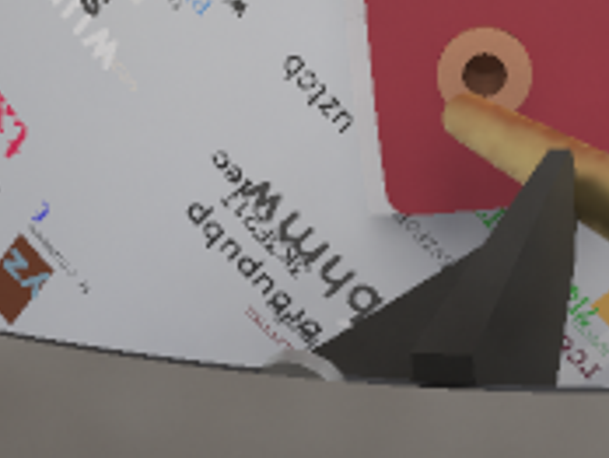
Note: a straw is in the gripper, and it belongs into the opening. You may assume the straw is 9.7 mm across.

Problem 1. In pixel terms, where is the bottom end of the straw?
x=466, y=116

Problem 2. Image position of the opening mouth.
x=484, y=75

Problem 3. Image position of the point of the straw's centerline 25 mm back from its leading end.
x=508, y=140

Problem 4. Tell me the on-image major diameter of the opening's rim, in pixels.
44

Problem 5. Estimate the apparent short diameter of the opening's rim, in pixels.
43

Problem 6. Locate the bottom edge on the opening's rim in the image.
x=485, y=97

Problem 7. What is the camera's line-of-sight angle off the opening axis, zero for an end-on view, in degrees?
10

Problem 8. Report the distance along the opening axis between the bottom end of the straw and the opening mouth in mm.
Can't tell exactly from nearly end-on: about 19 to 38 mm. A look from the side would settle it.

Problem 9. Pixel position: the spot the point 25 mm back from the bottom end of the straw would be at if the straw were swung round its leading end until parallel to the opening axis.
x=462, y=151

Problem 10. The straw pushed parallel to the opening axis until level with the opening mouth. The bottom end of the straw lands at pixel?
x=469, y=88

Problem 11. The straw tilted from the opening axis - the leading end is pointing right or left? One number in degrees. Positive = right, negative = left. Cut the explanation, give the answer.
-18

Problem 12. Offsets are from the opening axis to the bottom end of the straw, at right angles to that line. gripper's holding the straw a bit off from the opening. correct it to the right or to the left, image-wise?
to the right

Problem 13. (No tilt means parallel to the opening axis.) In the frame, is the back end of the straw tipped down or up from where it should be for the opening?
up

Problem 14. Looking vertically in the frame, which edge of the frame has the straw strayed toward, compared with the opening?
The bottom edge

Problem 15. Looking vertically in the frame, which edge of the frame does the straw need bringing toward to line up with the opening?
The top edge
